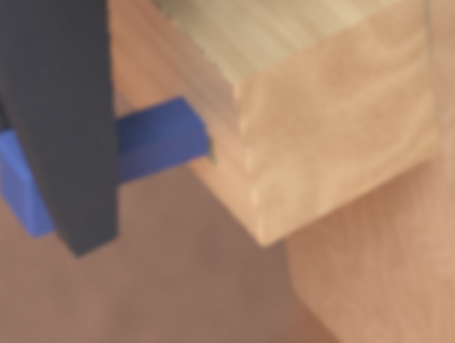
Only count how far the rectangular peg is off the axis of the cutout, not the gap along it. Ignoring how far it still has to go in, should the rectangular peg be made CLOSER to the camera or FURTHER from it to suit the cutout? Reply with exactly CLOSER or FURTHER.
FURTHER
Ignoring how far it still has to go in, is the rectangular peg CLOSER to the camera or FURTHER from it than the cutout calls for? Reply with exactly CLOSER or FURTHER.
CLOSER
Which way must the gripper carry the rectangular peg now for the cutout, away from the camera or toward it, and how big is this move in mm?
Away from the camera, 3.5 mm.
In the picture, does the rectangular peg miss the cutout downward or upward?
It misses upward in the picture.
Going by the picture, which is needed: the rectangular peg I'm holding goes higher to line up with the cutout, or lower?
lower
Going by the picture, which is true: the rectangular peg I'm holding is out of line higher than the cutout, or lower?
higher
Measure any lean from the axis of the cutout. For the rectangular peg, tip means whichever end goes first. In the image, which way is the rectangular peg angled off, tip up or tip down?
Tip down
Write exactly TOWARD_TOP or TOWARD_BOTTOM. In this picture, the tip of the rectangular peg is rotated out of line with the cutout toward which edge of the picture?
TOWARD_BOTTOM
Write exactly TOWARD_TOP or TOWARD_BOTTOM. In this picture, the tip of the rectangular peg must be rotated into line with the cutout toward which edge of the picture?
TOWARD_TOP
